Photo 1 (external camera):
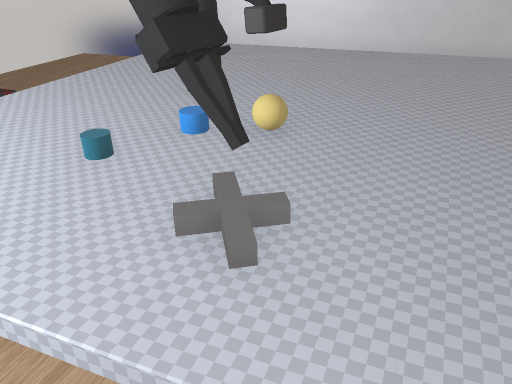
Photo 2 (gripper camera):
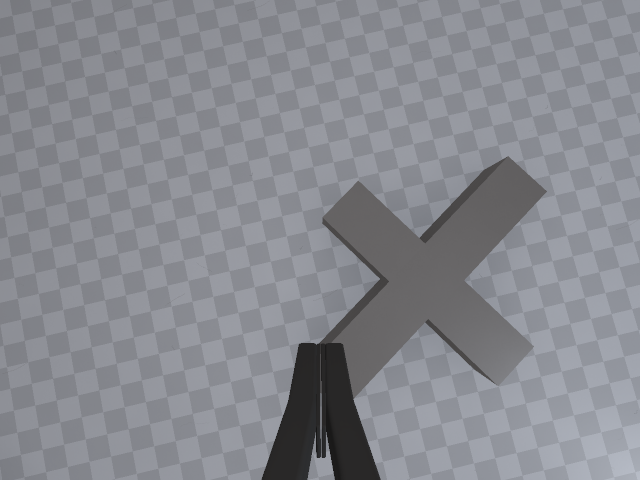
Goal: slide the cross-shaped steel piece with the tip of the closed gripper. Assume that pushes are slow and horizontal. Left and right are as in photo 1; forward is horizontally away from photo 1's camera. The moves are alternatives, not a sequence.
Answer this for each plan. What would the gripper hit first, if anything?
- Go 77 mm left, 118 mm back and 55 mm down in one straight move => The cross-shaped steel piece
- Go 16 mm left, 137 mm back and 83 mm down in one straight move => The cross-shaped steel piece
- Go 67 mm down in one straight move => The cross-shaped steel piece
